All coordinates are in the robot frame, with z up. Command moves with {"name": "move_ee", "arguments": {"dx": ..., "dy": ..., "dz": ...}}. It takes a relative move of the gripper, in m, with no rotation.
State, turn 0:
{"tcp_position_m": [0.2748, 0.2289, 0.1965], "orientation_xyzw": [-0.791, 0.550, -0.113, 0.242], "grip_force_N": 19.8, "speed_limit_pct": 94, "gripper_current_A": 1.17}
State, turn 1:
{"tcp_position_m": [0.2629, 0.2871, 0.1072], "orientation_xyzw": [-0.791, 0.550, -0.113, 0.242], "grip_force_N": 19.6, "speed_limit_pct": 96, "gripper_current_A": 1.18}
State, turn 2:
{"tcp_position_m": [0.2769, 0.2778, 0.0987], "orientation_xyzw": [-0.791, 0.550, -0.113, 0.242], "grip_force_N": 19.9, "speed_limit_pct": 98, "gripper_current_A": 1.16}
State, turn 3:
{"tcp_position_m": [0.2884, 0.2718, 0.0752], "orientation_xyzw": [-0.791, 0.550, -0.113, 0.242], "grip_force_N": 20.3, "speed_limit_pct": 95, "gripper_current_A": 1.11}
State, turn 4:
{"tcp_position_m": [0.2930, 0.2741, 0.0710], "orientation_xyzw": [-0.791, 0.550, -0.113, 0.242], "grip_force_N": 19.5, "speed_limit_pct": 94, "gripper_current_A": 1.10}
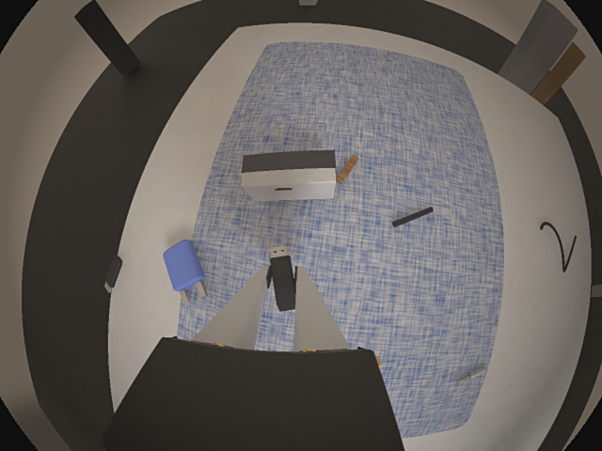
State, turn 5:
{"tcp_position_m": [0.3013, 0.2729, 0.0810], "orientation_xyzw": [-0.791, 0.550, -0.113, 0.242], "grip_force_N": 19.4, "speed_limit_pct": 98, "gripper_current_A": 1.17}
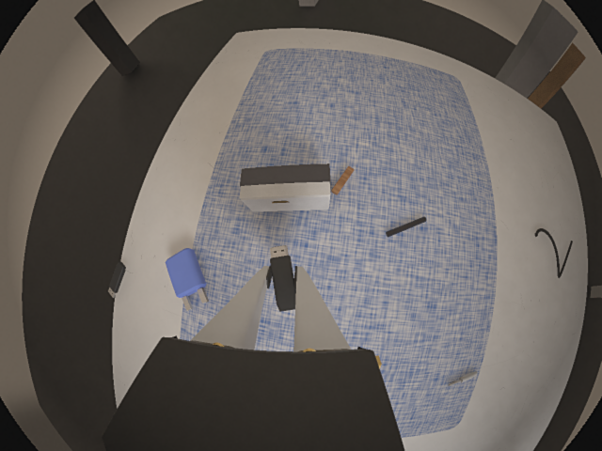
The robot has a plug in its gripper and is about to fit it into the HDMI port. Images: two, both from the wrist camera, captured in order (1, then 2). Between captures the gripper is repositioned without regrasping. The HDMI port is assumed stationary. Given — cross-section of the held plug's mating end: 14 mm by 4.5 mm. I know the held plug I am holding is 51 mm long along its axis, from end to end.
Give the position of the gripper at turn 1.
[0.2629, 0.2871, 0.1072]

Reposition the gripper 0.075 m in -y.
{"name": "move_ee", "arguments": {"dx": 0.0000, "dy": -0.0750, "dz": 0.0000}}

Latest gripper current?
1.17 A
